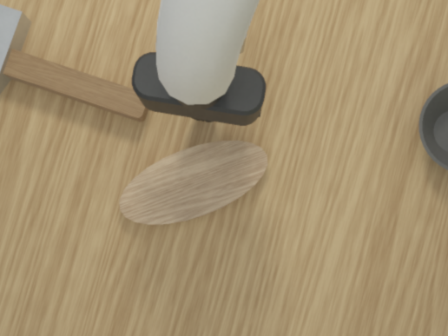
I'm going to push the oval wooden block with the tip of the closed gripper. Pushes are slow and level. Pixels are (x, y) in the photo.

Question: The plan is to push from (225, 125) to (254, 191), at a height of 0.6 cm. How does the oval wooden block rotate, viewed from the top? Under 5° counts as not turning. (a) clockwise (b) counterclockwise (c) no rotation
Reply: a
